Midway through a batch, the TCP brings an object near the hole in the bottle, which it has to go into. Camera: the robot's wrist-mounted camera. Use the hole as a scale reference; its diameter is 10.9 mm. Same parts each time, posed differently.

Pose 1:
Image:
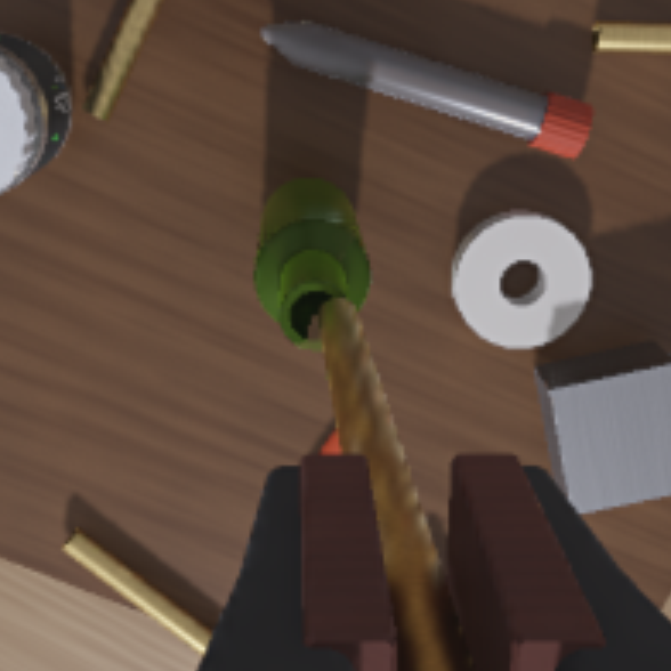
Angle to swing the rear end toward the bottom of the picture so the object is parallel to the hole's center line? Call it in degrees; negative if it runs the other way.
+2

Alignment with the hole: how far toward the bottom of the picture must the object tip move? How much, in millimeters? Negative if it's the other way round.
-0.1

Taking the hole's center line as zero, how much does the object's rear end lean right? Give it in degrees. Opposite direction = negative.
+1
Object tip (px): (337, 317)

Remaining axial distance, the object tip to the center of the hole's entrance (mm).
Unclear from nearly end-on: roughly 0 to 15 mm. A side view would help.

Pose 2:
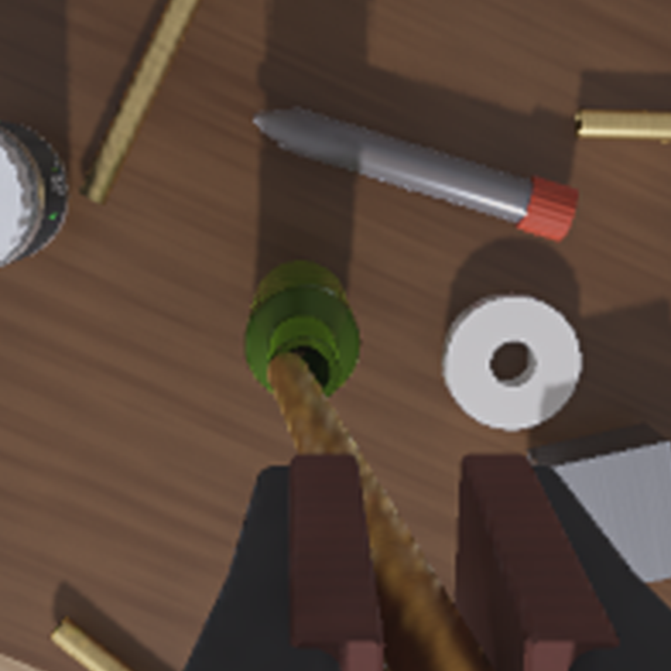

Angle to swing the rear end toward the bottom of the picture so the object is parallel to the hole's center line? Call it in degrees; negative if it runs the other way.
0

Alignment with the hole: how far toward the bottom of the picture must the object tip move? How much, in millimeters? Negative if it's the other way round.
-0.1

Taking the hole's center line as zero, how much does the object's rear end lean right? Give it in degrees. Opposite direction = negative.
+5
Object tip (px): (287, 372)

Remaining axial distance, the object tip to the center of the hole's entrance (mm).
Unclear from nearly end-on: roughly 0 to 14 mm. A side view would help.

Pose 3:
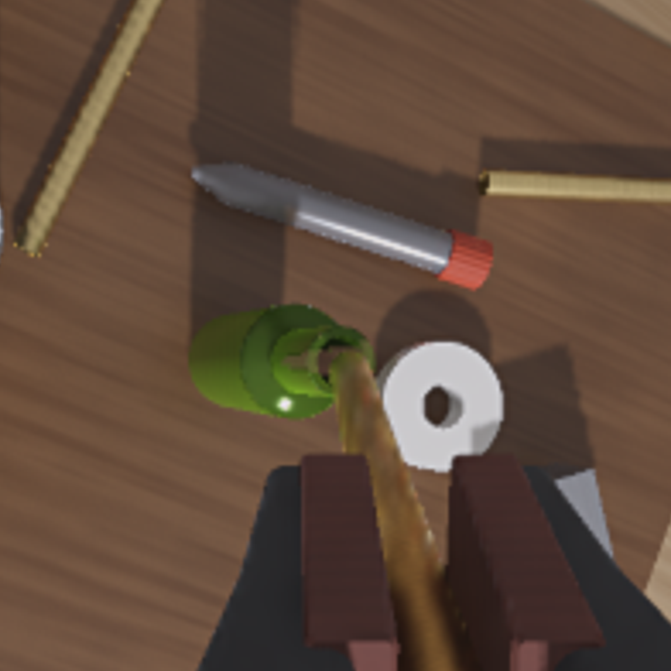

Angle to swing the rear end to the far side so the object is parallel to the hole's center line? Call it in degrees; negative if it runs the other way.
+15

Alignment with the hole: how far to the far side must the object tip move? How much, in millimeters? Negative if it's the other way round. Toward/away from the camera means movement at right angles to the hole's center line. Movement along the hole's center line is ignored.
-0.8

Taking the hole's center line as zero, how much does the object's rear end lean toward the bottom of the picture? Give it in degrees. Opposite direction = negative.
+10
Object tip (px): (349, 370)
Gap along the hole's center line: 3.0 mm

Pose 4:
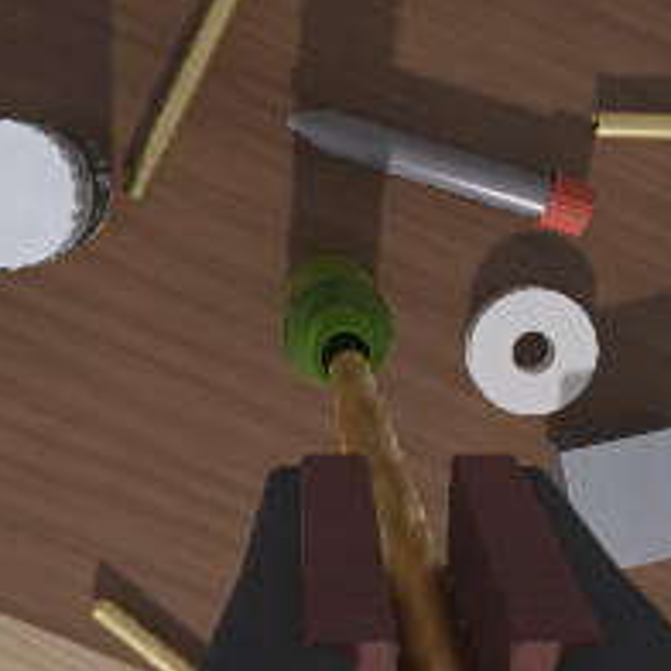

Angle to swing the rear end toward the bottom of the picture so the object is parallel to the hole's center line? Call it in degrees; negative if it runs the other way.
0

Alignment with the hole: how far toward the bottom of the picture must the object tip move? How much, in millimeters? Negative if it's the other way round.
0.0

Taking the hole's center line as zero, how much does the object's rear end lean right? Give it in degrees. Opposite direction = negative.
0
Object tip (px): (349, 370)

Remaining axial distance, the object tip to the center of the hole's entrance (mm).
Unclear from nearly end-on: roughly 6 to 33 mm. A side view would help.

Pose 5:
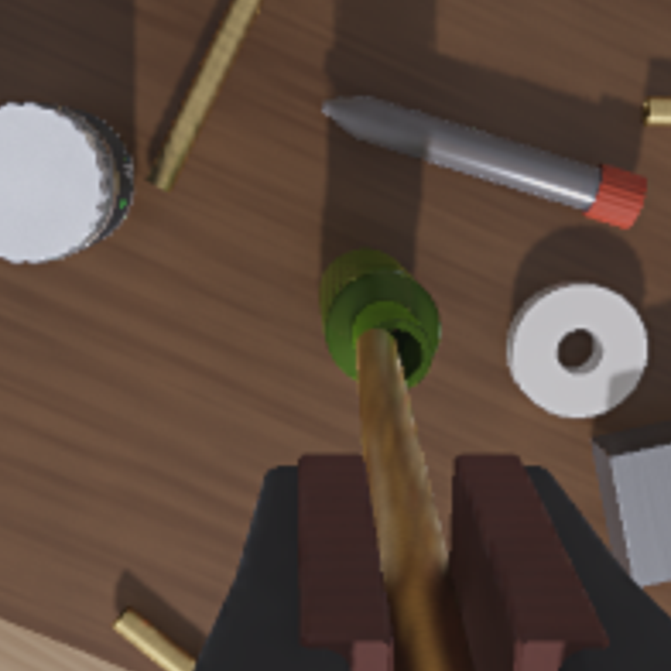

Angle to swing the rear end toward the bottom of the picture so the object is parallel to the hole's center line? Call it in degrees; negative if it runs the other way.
-2

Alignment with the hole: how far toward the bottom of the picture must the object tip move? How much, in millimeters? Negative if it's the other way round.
+1.6

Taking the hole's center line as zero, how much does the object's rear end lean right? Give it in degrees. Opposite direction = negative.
-2
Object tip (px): (375, 348)

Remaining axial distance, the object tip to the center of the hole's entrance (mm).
Unclear from nearly end-on: roughly 0 to 14 mm. A side view would help.

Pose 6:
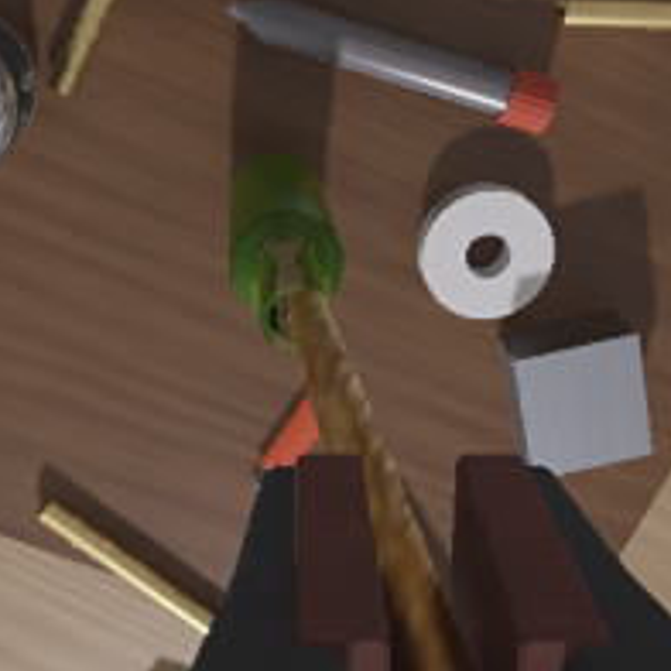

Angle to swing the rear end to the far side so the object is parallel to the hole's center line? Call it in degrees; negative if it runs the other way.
+5

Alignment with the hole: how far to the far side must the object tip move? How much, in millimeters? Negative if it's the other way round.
+3.6

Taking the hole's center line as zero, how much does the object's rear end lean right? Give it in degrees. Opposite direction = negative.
+2
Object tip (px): (306, 307)
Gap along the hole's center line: 5.6 mm

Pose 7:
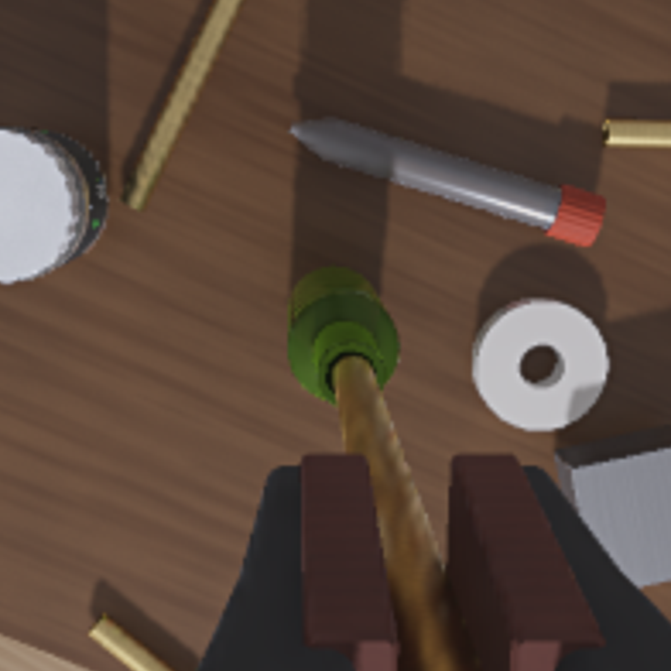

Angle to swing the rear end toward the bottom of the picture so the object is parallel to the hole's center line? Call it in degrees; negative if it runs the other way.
+1

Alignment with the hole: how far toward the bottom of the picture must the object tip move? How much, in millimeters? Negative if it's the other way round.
+1.4

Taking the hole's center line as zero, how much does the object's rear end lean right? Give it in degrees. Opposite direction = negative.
0
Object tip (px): (353, 376)

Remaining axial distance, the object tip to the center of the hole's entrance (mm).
Unclear from nearly end-on: roughly 0 to 23 mm. A side view would help.

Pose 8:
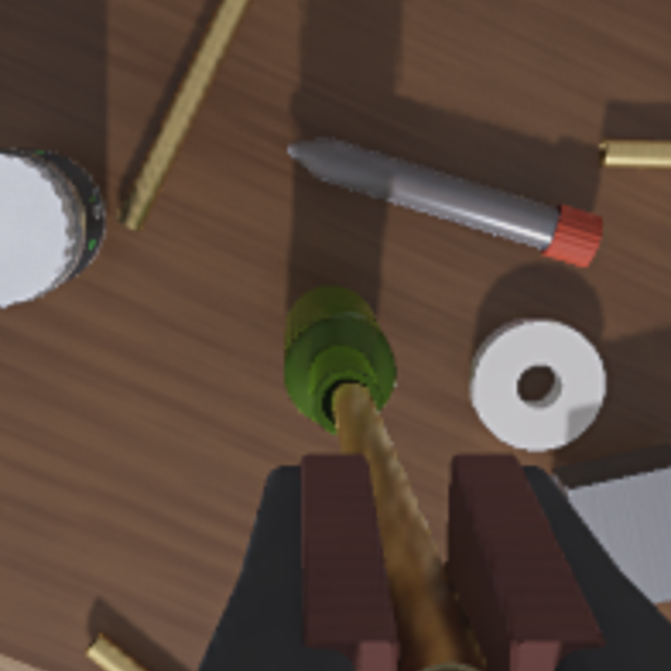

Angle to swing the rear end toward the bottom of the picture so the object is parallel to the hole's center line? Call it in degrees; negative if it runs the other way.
+3

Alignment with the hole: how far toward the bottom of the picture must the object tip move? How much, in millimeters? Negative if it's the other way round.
+1.7

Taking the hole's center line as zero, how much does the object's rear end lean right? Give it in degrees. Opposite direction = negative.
0
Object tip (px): (352, 402)

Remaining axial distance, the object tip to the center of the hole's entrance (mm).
Unclear from nearly end-on: roughly 0 to 22 mm. A side view would help.
